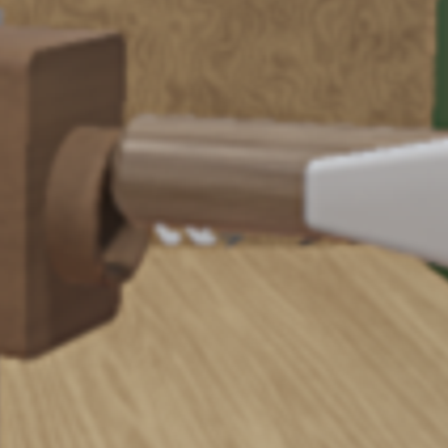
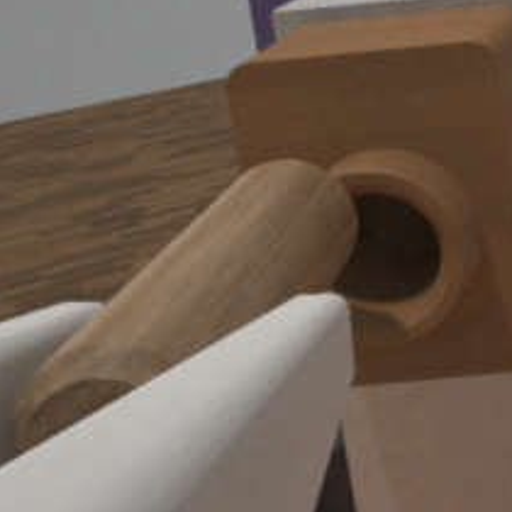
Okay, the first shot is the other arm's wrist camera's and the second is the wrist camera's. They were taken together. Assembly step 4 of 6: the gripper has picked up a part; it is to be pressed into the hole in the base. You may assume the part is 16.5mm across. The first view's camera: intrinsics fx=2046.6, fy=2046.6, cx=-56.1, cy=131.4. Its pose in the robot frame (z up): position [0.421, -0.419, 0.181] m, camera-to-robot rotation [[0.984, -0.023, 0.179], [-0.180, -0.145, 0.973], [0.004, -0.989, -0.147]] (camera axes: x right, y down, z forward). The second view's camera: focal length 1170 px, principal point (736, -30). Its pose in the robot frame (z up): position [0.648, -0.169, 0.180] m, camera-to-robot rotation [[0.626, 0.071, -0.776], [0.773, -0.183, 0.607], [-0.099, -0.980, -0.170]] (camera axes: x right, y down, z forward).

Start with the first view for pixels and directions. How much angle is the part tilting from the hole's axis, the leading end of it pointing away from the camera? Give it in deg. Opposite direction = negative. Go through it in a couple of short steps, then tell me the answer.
If it were straight, the part would be seen about 67° from end-on
It's seen about 71° from end-on
Its tail end leans 71 - 67 = 4° further from the camera, so its leading end points nearer to the camera
Answer: -4

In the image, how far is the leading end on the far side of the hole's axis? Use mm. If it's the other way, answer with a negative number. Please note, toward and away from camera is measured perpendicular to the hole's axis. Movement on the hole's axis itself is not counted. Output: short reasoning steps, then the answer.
The first view: leading end at (125, 168), hole at (125, 209)
The second view: leading end at (294, 218), hole at (373, 259)
Let g be the gap along the axis, d the offset away from the first view's camera, and s the offset downward in the first view
s ≈ -6.1 mm
In the first view it looks -0.6 mm out along the axis: 0.92 g + 0.39 d = -0.6
In the second view it looks -10.9 mm across the axis (right is positive): 0.85 d + 0.52 s = -10.9
Solving: g = 3.2 mm, d = -9.1 mm
Answer: -9.1
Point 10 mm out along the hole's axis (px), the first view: (186, 215)
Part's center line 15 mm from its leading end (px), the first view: (223, 175)
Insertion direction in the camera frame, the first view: [-0.88, -0.07, 0.47]
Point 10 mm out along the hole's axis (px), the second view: (347, 293)
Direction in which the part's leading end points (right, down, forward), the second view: [-0.07, -0.15, 0.99]
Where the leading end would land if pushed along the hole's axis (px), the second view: (303, 208)
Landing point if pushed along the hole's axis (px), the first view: (105, 167)

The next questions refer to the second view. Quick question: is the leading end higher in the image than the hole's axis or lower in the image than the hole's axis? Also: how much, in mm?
6.9 mm higher
